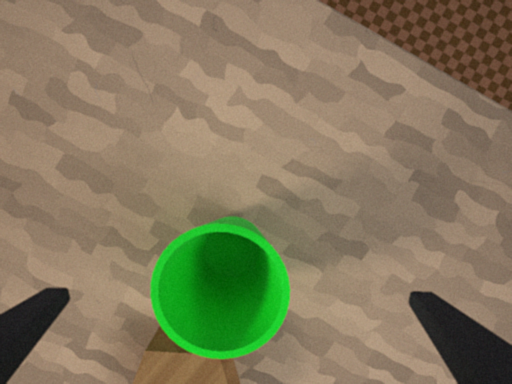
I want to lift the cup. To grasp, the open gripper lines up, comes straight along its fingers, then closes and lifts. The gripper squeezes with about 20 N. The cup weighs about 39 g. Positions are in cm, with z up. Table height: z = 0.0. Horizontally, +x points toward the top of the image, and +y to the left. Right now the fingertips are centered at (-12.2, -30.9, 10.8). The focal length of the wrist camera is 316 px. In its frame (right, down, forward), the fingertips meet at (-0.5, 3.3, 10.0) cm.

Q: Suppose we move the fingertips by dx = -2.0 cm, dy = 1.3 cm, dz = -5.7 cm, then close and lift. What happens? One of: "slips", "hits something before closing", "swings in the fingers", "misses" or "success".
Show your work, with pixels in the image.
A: Open fingertips: (112, 284) and (326, 286)
Their height above the table: 5.1 cm
Way in: clear.
The fingers overlap it by 2.1 cm from their tips.
Width at the pads: 5.7 cm
Once gripped, the pads press on it about 20° from head-on.
Weight: about 39 g
Center of mass: (227, 265)
The pads can hold that.
Answer: success
